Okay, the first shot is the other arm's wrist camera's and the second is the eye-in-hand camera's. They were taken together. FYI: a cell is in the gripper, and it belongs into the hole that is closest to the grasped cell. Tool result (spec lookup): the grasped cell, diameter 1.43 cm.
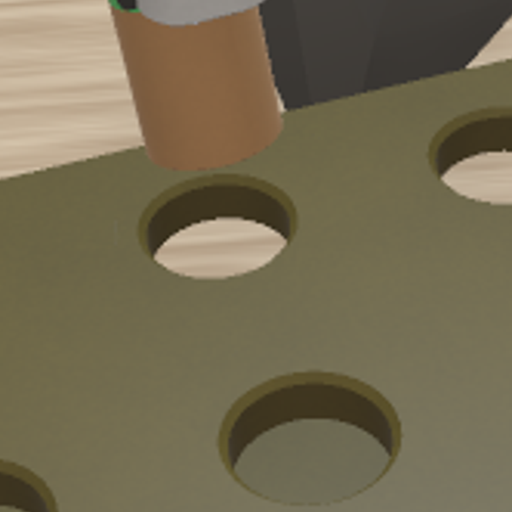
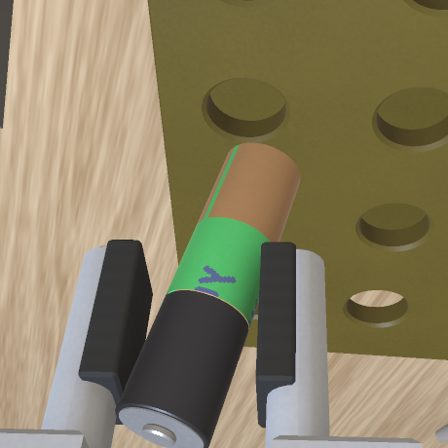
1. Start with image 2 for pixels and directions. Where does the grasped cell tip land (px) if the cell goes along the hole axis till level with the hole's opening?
[268, 113]
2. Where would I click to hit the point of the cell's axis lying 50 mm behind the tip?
[160, 430]
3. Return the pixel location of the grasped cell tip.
[263, 167]
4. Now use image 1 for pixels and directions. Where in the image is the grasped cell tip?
[214, 140]
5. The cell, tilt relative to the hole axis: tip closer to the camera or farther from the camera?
closer
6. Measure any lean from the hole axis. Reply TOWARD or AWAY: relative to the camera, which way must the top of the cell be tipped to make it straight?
TOWARD
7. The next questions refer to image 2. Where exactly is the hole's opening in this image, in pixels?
[245, 111]
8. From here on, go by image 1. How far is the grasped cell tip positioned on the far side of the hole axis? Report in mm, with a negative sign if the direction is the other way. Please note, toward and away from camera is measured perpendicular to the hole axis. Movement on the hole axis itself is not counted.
-4.5
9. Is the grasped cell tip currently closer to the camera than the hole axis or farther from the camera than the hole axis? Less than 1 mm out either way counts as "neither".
closer
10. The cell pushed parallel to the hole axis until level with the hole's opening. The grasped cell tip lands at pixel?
[227, 250]
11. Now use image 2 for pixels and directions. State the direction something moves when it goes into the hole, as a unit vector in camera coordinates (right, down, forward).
[0.07, -0.69, 0.72]
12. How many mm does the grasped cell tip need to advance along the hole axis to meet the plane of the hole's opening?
14.8 mm
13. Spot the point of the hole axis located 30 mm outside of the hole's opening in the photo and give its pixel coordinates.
[231, 231]
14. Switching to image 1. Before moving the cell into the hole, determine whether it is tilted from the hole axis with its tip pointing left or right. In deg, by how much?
right, 6°
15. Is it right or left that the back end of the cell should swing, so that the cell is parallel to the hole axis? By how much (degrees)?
right, 6°
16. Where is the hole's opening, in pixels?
[217, 224]
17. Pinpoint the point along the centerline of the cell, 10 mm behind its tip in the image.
[194, 51]
